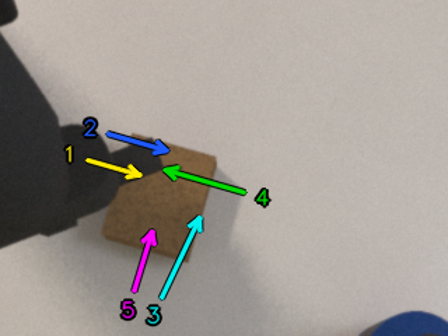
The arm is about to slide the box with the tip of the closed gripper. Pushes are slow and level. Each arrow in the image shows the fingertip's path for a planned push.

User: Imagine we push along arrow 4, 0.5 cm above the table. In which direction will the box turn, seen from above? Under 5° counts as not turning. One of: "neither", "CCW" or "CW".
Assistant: CCW
